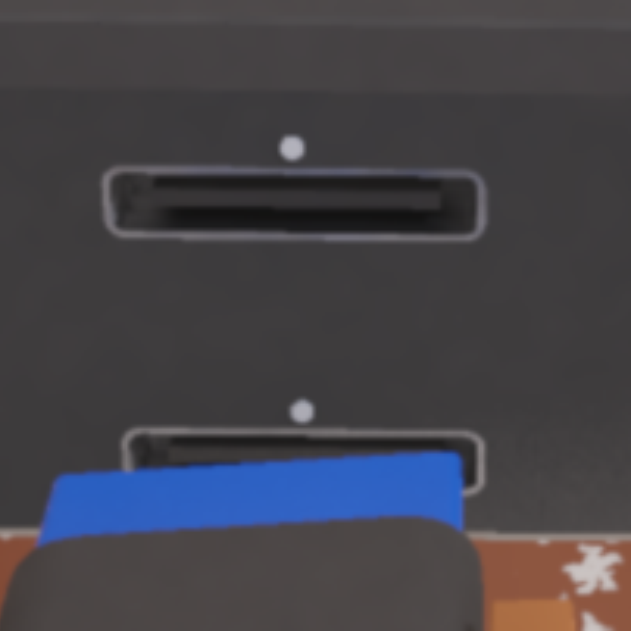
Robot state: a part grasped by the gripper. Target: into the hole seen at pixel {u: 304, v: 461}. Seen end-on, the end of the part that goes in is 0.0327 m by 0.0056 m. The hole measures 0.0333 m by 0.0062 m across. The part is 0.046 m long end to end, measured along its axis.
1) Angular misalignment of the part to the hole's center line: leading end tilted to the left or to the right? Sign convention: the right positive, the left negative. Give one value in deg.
-2.6

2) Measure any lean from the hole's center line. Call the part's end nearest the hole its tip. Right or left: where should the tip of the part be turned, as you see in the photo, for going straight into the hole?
right

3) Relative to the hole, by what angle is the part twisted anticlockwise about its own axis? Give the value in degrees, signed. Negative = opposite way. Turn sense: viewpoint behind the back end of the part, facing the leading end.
2.4

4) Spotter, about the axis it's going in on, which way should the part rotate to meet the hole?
Clockwise

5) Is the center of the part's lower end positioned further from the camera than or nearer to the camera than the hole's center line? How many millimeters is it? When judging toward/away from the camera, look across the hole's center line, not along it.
nearer, 16.3 mm

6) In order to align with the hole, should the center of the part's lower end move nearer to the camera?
no

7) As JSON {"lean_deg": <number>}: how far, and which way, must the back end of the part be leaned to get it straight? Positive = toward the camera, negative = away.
{"lean_deg": -3.1}

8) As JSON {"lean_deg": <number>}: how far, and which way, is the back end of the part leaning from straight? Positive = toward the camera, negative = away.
{"lean_deg": 3.1}
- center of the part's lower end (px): [260, 491]
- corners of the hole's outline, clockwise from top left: [127, 432], [478, 436], [478, 489], [131, 486]
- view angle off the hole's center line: 39.7°
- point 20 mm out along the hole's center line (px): [276, 616]
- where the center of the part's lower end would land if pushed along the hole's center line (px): [297, 314]
